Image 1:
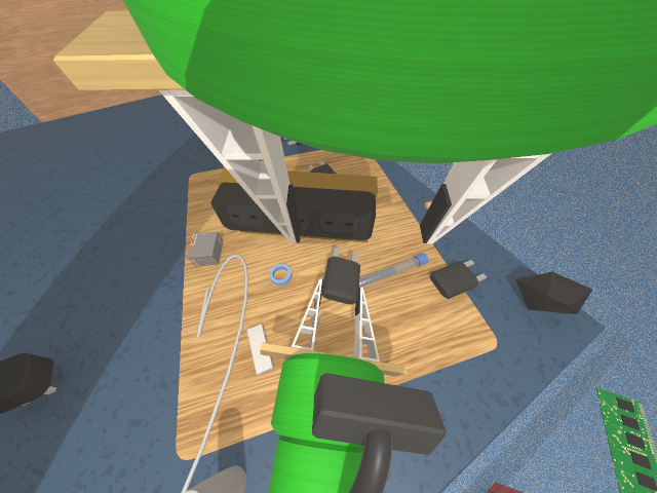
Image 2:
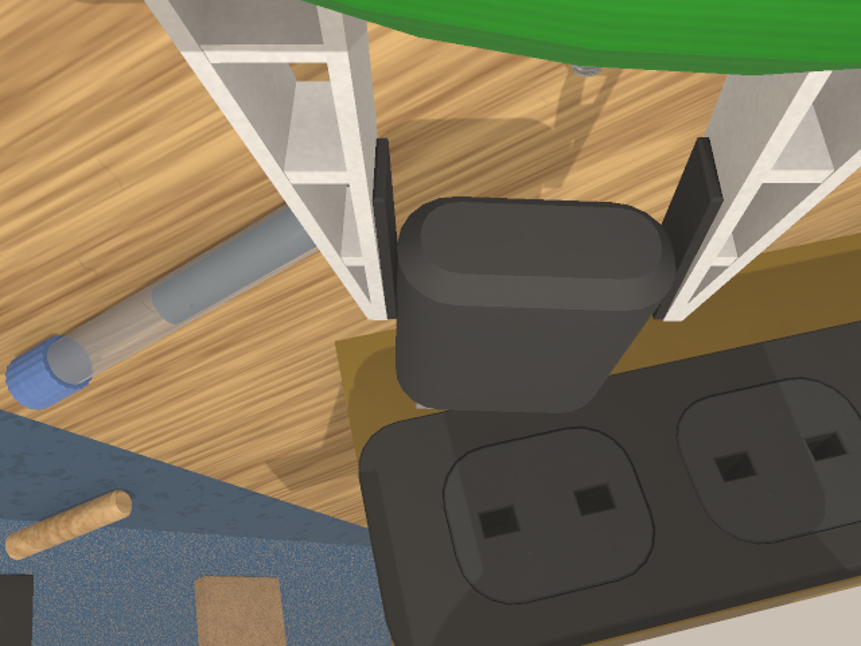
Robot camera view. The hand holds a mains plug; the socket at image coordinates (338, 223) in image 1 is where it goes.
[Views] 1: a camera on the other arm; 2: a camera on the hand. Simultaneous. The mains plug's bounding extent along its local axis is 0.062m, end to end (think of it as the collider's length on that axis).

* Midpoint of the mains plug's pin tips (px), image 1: (345, 251)
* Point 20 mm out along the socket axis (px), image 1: (337, 237)
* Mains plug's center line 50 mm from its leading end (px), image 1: (340, 288)
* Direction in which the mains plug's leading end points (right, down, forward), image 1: [0.15, -0.75, 0.64]
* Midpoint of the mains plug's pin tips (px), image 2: (486, 401)
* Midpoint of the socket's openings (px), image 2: (547, 510)
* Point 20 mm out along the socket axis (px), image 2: (559, 482)
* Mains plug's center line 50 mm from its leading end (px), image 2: (526, 284)
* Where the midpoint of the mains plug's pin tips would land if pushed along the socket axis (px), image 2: (480, 444)
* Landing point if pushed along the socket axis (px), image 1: (347, 234)
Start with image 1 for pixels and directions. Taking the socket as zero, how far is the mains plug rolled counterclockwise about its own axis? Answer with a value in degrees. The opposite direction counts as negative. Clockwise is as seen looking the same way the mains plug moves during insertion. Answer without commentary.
-14
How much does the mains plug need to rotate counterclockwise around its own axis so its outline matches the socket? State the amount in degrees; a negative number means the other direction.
+14
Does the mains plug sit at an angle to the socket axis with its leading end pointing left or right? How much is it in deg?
Right, 3°
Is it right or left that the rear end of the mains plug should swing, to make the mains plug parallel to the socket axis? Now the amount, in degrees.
Right, 3°
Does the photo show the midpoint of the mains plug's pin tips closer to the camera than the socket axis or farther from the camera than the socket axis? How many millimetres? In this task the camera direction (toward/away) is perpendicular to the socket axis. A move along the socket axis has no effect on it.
Farther, 18 mm
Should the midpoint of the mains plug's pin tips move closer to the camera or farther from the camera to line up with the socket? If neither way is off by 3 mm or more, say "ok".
Closer
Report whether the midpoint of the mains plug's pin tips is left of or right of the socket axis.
Right
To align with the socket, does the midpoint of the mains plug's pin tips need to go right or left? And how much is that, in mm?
Left, 11 mm
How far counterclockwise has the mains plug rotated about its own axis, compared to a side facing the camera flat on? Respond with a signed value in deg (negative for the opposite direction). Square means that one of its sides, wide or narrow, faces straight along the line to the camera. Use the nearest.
-12
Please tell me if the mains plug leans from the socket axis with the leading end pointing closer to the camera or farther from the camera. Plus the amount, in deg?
Farther, 5°
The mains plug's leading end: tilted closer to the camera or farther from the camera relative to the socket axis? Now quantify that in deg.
Farther, 5°
